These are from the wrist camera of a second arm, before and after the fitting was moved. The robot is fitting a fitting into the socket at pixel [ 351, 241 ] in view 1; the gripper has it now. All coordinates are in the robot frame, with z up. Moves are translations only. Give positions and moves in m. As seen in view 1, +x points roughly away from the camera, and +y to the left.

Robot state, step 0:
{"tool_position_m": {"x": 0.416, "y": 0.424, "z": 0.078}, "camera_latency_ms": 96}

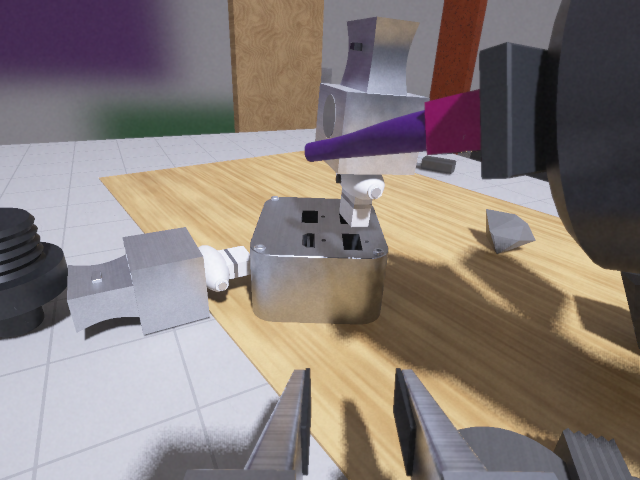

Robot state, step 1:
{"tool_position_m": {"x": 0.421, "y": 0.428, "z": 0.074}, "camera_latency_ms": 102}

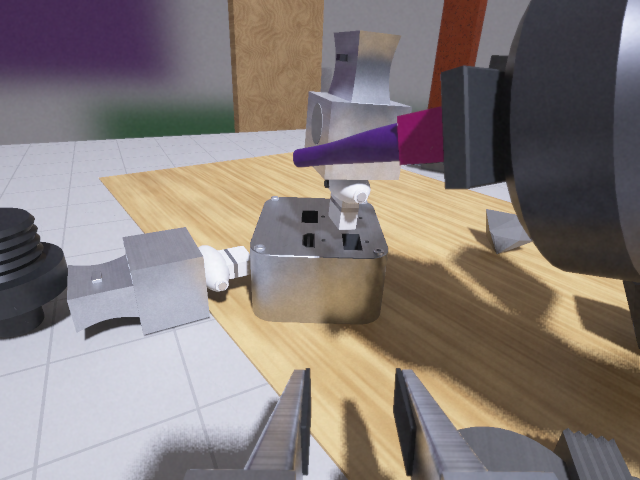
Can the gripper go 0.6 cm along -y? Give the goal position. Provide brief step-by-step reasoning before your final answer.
Now at {"x": 0.421, "y": 0.428, "z": 0.074}
Move by {"x": 0.000, "y": -0.006, "z": 0.000}
x: 0.421 + 0.000 = 0.421
y: 0.428 - 0.006 = 0.422
z: 0.074 + 0.000 = 0.074
Answer: {"x": 0.421, "y": 0.422, "z": 0.074}
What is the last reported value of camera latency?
102 ms
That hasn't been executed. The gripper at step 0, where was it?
{"x": 0.416, "y": 0.424, "z": 0.078}
